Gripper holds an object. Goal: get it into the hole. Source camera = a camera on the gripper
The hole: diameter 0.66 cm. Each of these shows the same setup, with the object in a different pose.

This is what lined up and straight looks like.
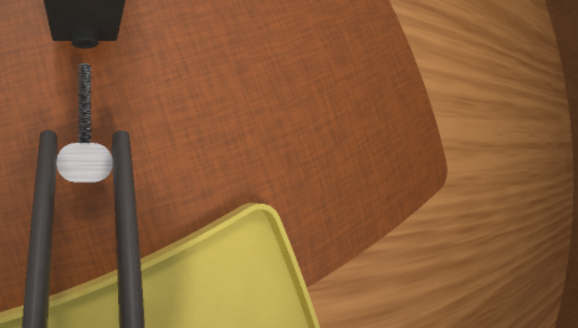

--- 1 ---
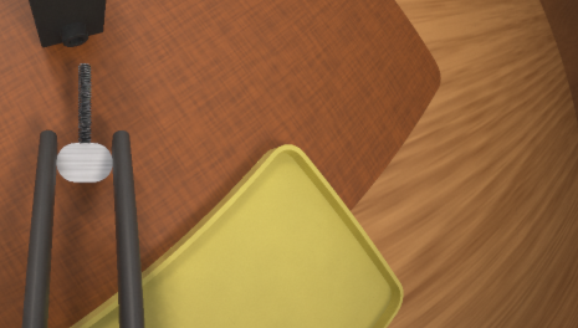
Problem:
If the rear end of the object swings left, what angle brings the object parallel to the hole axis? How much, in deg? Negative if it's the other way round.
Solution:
-16

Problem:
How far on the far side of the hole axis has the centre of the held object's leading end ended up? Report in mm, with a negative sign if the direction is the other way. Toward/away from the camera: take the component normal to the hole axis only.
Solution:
-1

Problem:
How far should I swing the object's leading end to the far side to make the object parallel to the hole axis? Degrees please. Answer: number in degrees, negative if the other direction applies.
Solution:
+2

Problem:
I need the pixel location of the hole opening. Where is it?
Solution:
(76, 41)

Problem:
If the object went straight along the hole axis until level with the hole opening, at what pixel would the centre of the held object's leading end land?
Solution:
(77, 39)

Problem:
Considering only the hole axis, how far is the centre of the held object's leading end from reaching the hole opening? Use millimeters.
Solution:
13 mm

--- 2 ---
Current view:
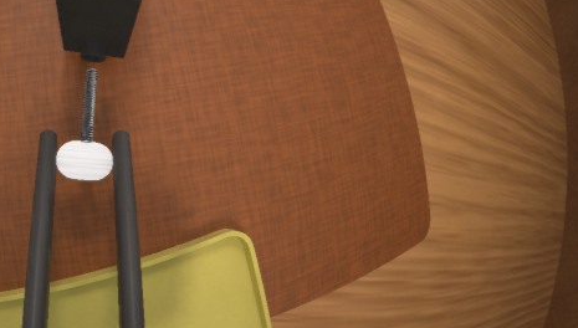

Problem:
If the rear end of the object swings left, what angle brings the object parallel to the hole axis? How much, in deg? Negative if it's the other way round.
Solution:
+3

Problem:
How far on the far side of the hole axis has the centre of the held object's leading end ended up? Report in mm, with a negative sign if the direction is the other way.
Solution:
-4

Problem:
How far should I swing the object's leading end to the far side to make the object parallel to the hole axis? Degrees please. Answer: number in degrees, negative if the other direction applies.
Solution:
-12

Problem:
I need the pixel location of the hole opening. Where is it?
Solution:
(92, 58)

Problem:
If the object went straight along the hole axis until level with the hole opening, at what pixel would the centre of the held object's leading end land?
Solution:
(94, 55)

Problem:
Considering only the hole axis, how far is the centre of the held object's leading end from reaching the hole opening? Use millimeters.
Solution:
8 mm

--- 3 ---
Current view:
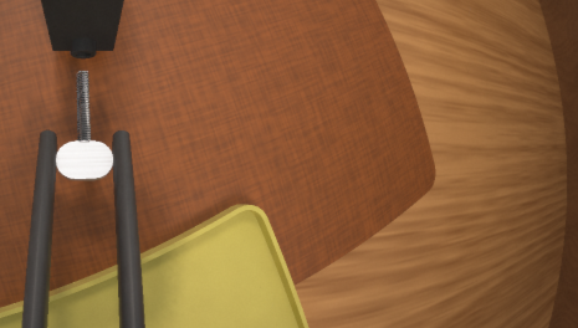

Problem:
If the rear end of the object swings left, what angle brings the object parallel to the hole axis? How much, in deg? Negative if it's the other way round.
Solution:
+1

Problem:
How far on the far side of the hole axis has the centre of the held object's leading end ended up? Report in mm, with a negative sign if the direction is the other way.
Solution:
-2

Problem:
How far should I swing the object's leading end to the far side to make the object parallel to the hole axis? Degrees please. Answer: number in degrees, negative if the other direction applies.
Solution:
-16

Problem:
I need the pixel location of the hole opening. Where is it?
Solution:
(83, 54)

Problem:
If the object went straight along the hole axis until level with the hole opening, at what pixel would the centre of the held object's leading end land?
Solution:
(82, 53)

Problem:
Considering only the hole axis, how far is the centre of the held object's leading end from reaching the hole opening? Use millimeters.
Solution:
10 mm

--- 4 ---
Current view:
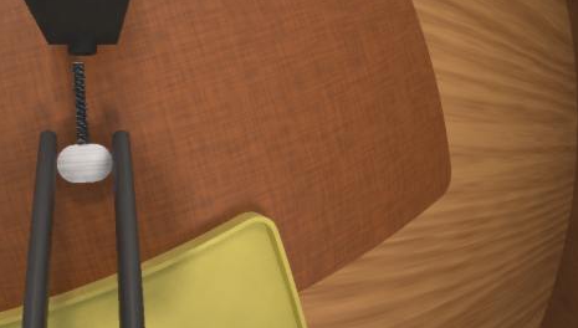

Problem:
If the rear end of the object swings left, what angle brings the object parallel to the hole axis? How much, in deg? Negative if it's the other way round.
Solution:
+4

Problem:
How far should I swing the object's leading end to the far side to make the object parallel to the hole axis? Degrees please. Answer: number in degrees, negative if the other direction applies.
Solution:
+4

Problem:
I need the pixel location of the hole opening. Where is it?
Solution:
(82, 53)

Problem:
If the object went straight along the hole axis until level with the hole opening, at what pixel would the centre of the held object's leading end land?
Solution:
(78, 54)

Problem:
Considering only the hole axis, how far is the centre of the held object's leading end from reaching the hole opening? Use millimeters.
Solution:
3 mm

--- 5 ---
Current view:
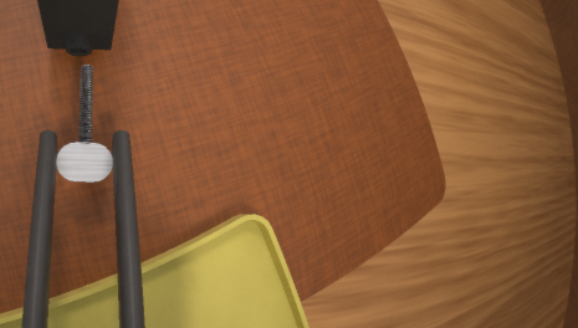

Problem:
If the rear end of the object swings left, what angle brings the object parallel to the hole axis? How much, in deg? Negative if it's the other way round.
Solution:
0

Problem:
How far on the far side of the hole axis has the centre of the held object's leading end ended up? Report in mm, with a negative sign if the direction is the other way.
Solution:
-2

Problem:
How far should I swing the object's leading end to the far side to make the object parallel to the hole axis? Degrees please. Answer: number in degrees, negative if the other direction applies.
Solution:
0

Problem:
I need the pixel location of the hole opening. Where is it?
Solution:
(78, 51)

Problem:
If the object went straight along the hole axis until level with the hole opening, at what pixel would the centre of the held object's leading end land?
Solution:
(87, 50)

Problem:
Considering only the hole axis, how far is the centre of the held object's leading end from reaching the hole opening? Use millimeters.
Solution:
8 mm

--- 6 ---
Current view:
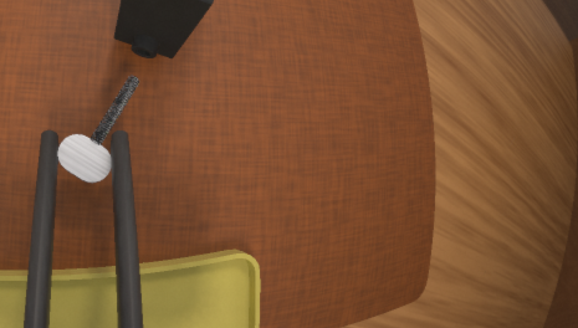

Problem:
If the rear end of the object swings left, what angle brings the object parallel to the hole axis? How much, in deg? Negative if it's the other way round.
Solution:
-12

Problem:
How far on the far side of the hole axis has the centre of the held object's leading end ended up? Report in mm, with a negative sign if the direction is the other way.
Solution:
-1

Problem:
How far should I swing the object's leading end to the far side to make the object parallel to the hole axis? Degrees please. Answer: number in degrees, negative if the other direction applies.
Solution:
-9

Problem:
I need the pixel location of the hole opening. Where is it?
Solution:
(143, 53)

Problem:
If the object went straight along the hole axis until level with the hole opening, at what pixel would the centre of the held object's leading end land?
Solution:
(143, 52)

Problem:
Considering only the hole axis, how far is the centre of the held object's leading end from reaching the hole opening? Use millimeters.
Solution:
13 mm
